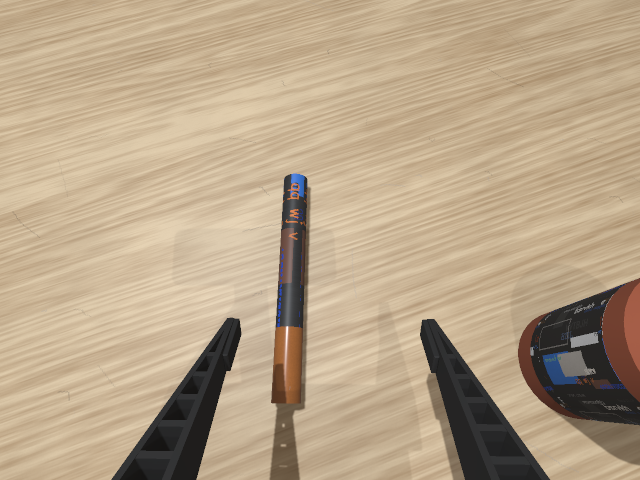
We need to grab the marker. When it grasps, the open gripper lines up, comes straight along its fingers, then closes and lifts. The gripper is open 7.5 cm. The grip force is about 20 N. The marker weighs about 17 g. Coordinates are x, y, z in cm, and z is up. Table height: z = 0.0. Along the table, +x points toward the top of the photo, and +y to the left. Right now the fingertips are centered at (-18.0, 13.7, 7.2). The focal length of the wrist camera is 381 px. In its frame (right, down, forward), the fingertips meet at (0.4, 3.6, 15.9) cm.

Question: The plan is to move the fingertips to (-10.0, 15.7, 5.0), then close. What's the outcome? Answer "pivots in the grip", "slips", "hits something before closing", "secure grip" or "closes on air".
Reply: closes on air
